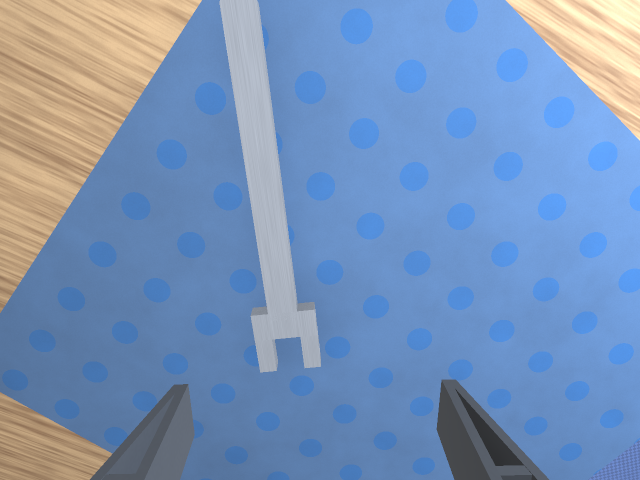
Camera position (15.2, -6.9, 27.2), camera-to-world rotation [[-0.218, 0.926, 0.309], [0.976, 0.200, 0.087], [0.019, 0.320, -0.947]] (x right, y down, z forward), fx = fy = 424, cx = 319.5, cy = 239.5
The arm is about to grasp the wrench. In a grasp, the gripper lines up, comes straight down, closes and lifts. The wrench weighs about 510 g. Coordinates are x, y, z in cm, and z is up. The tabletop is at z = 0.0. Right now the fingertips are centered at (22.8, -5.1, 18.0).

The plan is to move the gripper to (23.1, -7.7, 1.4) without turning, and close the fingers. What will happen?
The fingers miss it, and close on air.
